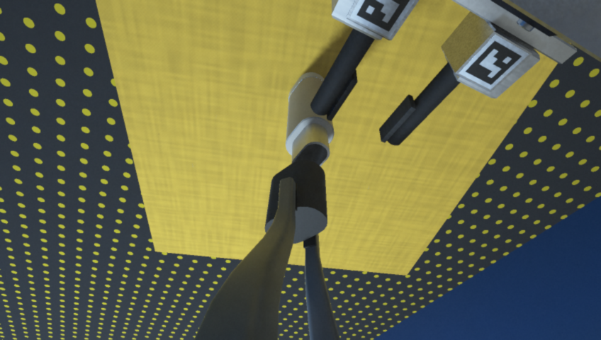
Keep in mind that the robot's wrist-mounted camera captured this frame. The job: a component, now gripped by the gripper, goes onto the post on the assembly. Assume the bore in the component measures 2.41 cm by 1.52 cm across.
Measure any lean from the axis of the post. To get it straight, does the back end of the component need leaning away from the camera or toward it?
Toward the camera
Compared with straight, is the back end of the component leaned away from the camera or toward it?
Away from the camera
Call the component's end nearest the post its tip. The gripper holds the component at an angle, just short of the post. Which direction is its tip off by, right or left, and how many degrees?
Right, 1.6 degrees
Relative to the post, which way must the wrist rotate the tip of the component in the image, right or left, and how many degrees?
Left, 1.6 degrees
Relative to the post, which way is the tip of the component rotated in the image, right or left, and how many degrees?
Right, 1.6 degrees
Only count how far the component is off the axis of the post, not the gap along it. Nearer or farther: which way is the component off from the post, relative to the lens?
Farther
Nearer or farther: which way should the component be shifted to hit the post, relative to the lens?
Nearer
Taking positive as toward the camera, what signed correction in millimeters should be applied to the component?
+3.6 mm
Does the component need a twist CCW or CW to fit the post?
It needs a 12.9° twist CCW.
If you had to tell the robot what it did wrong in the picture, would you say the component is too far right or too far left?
I'd say it's too far left.
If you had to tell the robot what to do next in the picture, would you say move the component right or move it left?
I'd say move it right.
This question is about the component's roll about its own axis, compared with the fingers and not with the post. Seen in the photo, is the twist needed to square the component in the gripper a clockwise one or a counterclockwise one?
It's a clockwise twist.
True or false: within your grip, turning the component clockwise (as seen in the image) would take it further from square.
False
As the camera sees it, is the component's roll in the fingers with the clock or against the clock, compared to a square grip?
against the clock
